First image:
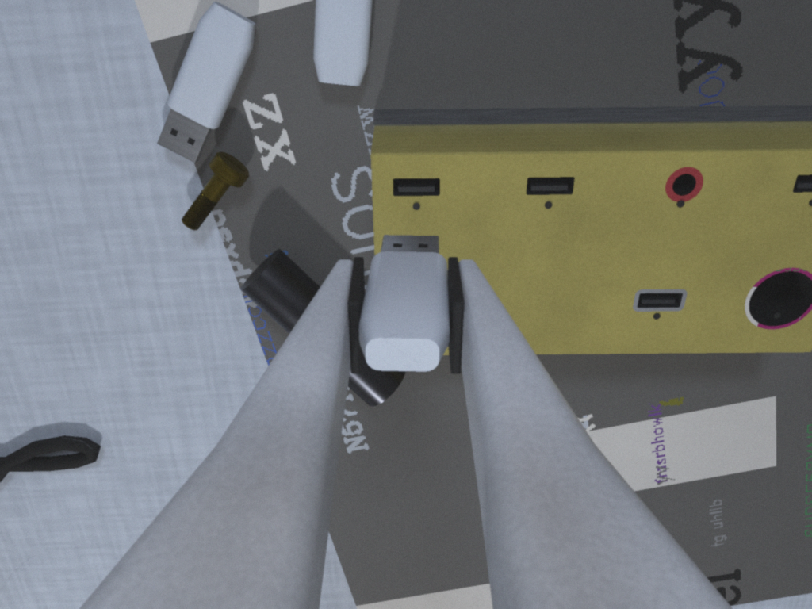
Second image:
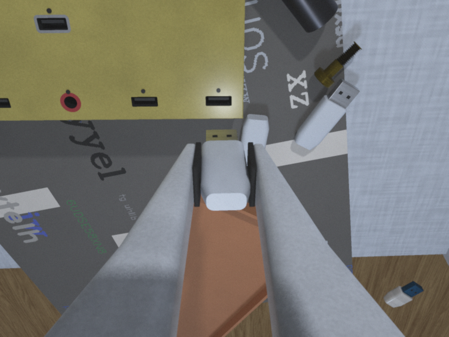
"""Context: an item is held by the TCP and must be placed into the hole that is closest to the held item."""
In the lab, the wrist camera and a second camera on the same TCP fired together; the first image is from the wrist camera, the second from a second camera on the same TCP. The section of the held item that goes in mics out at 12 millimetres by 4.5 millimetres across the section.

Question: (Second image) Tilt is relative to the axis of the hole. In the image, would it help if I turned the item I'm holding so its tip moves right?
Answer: Yes

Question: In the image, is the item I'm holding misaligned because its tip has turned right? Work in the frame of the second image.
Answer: No

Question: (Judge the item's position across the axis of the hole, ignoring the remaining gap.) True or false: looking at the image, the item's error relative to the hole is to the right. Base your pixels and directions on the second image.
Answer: True

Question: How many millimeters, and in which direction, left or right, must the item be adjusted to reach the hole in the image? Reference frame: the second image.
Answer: 1.6 mm, left

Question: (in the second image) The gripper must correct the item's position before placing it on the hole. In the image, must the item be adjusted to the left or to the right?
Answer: To the left
